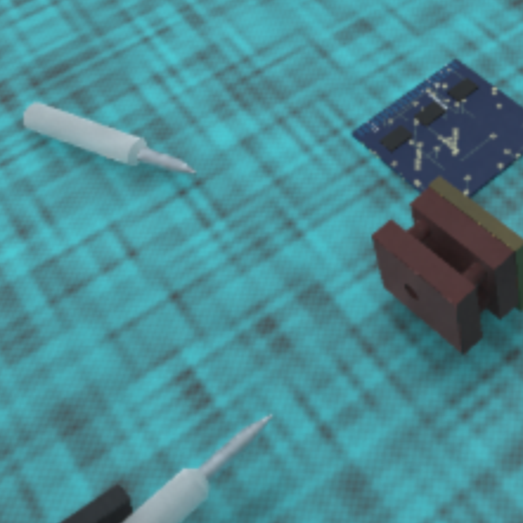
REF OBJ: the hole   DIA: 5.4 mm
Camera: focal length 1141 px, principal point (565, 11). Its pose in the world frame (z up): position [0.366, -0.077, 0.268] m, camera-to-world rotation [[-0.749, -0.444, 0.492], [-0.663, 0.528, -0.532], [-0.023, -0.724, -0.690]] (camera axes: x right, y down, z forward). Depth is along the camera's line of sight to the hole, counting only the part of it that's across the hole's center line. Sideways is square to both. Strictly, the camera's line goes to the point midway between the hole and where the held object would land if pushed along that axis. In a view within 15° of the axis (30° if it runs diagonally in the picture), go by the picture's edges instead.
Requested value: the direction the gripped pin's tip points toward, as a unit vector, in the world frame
[0.00, -1.00, 0.00]
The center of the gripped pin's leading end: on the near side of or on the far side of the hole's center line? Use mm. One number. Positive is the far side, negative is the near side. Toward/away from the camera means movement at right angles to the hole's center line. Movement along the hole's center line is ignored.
0.0
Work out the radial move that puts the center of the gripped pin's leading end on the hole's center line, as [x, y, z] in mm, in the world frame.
[-0.1, 0.0, 0.0]
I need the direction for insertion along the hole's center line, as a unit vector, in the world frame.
[0.00, -1.00, 0.00]
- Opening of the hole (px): (411, 292)
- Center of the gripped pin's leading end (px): (271, 415)
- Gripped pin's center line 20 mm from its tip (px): (202, 476)
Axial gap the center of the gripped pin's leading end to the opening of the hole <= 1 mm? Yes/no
No
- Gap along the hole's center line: 45.8 mm
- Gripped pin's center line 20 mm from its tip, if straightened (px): (202, 476)
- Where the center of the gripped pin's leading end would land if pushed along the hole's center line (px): (410, 291)
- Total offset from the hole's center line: 0.1 mm
